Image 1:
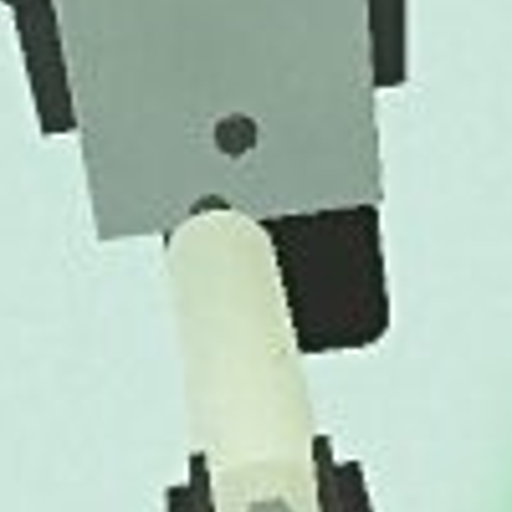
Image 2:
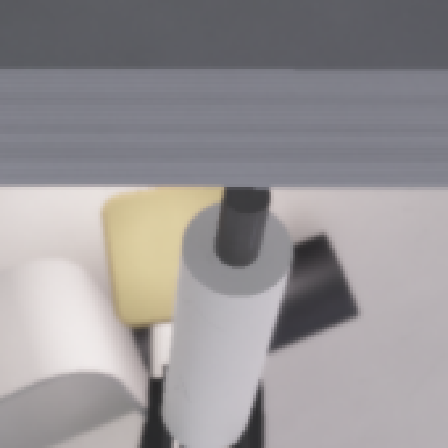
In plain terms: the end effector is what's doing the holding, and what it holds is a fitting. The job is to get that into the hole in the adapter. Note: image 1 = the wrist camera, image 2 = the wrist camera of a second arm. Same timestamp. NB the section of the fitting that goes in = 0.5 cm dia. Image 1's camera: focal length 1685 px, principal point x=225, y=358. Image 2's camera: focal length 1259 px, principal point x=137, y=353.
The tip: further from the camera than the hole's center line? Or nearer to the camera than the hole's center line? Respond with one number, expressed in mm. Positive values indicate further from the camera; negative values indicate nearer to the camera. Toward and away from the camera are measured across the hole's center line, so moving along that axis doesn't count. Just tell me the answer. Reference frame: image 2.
1.5

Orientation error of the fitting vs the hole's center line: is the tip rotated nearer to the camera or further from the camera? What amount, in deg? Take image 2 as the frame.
further, 2°

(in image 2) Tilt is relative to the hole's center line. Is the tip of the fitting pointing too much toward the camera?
No

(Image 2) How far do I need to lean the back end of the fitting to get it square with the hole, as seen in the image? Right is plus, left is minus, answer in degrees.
2°

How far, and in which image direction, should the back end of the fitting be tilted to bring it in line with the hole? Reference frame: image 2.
2° to the right
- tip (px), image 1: x=210, y=213
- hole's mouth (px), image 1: x=235, y=135
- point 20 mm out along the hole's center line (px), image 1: x=247, y=207
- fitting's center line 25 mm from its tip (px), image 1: x=232, y=328
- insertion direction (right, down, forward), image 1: [-0.06, -0.53, 0.85]
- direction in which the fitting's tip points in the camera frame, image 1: [-0.10, -0.54, 0.83]
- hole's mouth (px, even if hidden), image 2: x=215, y=64
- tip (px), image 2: x=247, y=194
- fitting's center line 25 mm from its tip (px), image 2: x=225, y=309
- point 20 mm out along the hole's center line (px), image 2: x=205, y=190
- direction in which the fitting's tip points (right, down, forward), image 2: [0.03, -0.44, -0.90]
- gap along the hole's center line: 22.3 mm
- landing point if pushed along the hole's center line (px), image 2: x=266, y=55
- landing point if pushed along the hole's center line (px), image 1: x=200, y=133
